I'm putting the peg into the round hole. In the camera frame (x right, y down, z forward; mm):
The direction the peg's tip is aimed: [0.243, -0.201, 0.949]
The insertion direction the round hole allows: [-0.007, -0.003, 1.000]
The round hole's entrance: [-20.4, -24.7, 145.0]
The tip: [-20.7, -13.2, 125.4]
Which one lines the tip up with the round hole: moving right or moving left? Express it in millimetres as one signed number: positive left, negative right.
0
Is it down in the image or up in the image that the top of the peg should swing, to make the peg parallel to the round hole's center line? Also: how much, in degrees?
11 degrees up
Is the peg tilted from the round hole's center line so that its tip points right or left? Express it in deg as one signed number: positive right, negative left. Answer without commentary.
+14
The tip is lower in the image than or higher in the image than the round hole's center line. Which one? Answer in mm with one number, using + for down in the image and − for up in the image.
+11
